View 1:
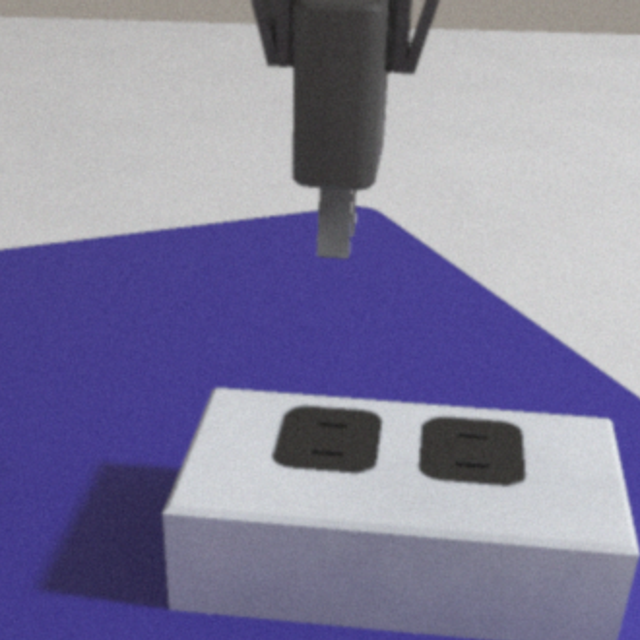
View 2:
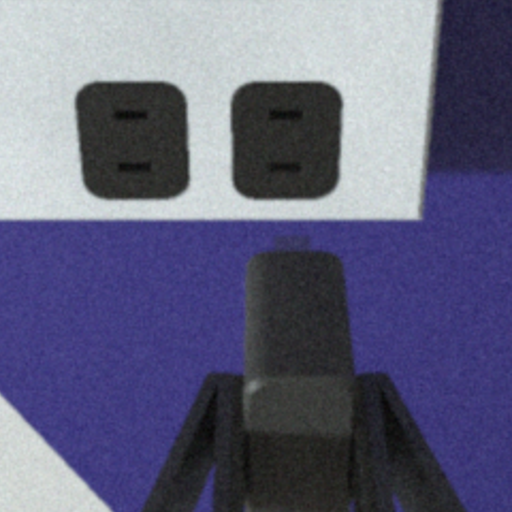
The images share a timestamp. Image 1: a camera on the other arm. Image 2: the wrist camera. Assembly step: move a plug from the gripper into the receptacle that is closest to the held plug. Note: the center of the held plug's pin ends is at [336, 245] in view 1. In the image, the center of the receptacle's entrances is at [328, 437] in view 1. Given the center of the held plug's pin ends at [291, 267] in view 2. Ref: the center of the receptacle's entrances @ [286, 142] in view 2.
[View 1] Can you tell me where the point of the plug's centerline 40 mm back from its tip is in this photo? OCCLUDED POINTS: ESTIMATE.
[345, 27]
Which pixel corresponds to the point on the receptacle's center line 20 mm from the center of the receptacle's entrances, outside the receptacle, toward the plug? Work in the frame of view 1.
[331, 356]
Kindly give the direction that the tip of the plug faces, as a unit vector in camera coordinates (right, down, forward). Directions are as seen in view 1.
[-0.03, 0.79, 0.61]
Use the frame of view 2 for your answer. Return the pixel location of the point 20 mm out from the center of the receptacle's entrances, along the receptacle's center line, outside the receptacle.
[288, 193]
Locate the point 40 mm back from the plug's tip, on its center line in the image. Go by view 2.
[298, 431]
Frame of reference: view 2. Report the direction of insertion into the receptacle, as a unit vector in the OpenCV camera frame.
[0.00, -0.51, 0.86]
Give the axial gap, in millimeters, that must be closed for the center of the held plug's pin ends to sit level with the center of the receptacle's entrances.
44.3 mm
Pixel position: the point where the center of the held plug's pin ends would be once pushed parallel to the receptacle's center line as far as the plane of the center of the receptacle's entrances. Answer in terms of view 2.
[286, 142]
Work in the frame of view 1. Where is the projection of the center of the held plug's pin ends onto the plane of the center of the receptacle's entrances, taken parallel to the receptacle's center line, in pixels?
[328, 437]
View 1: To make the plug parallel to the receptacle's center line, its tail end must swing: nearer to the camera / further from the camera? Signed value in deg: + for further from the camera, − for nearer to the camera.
0
